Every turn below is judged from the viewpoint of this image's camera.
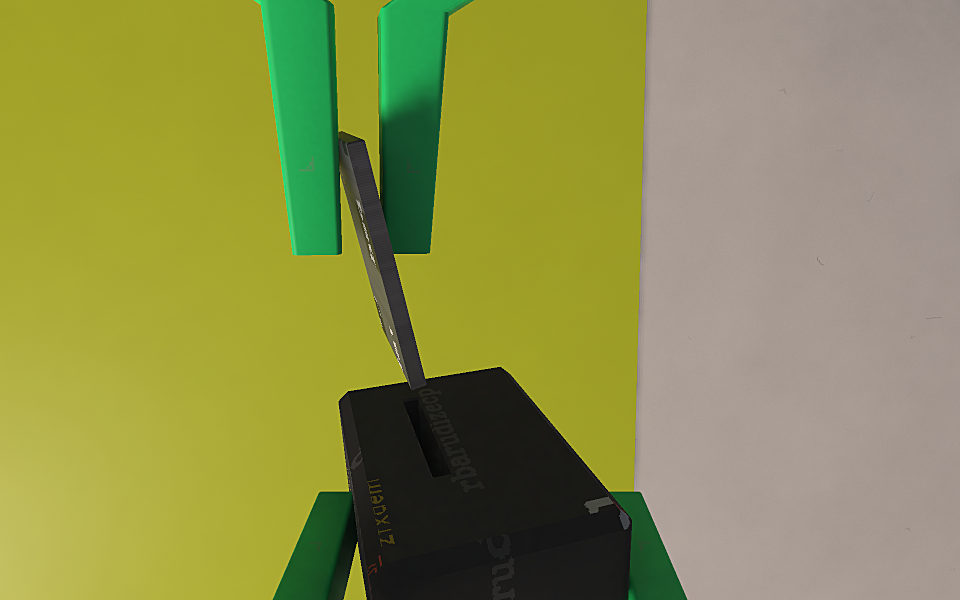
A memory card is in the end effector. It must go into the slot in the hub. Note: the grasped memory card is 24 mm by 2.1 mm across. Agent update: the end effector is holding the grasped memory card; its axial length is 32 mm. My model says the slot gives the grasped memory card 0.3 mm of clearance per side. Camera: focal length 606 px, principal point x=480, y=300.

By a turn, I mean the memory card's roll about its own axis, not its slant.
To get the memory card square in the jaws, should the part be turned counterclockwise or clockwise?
clockwise
